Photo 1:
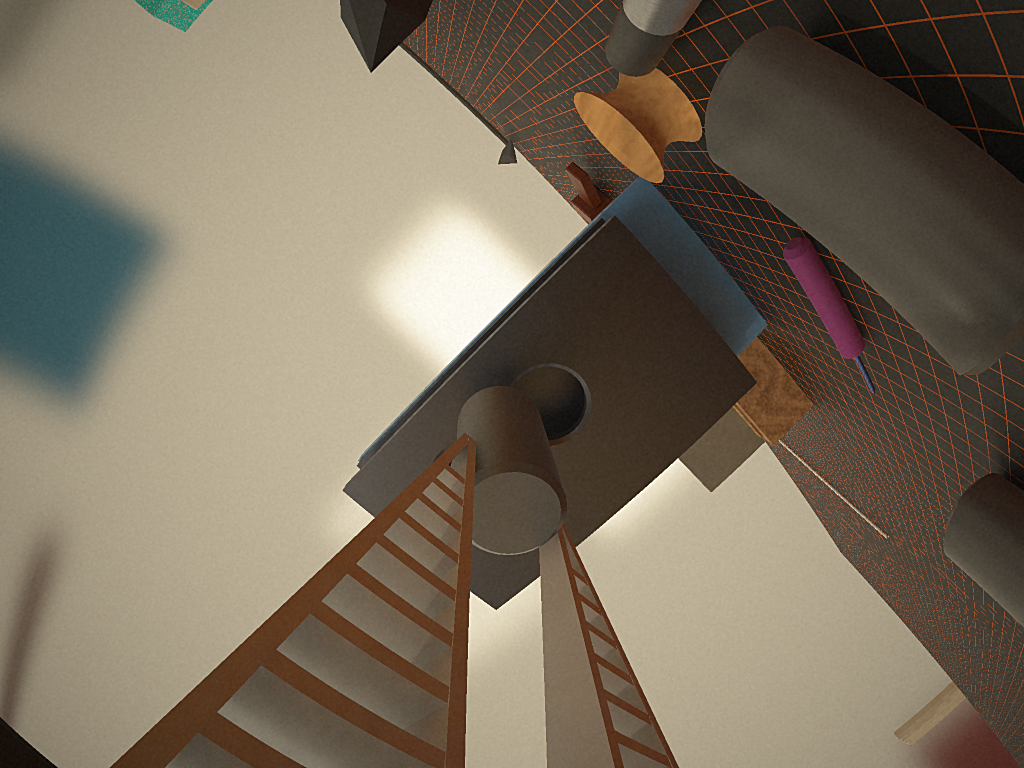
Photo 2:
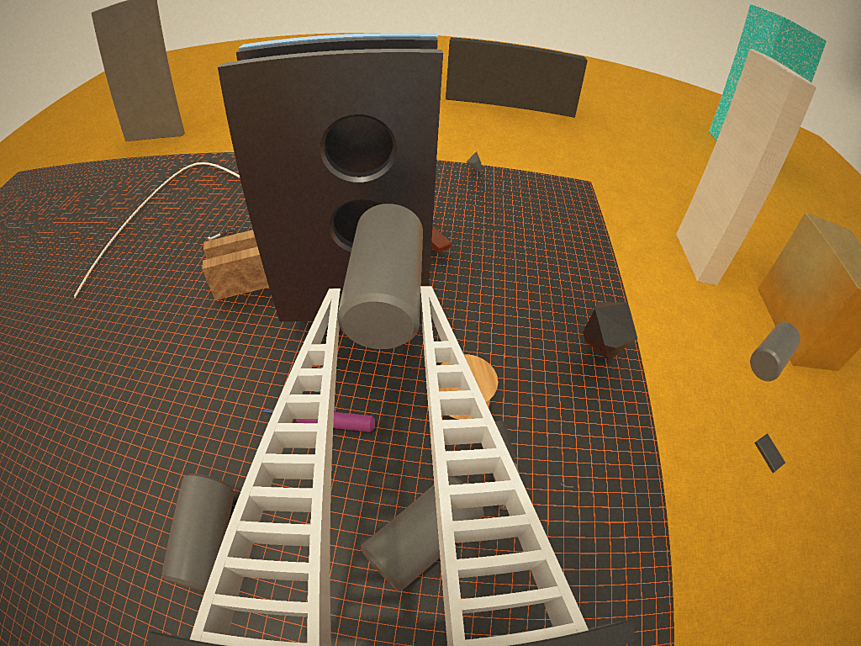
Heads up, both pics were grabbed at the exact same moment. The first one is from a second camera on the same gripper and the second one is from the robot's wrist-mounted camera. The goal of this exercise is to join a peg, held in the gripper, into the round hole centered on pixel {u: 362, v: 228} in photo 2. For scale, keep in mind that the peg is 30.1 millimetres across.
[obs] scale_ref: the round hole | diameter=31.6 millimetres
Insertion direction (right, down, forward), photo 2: [-0.07, -0.76, 0.65]
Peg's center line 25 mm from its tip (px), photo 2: (385, 264)
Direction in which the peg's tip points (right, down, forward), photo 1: [-0.08, -0.34, 0.94]
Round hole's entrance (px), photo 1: (548, 405)
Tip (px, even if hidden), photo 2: (390, 228)
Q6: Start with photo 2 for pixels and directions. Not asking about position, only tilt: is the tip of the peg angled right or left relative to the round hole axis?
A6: Right
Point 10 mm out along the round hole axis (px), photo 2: (362, 240)
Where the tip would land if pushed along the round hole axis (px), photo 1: (499, 405)
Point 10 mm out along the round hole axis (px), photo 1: (550, 413)
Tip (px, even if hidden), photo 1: (499, 422)
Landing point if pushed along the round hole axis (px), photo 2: (390, 205)
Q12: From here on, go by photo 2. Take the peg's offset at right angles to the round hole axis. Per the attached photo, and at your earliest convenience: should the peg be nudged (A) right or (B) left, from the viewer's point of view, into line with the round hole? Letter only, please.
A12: B
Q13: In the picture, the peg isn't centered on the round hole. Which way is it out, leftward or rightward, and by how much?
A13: Rightward, 13.2 mm
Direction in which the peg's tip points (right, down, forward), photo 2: [0.01, -0.75, 0.66]
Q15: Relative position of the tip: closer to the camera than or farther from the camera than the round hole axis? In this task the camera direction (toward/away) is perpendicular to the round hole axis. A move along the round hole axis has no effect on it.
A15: Closer
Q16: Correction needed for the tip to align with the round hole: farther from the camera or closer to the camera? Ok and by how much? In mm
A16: 14.7 mm farther
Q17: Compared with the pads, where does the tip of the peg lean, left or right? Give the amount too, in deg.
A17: 5 deg right
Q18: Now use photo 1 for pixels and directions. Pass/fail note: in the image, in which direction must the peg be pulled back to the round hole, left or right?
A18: Right
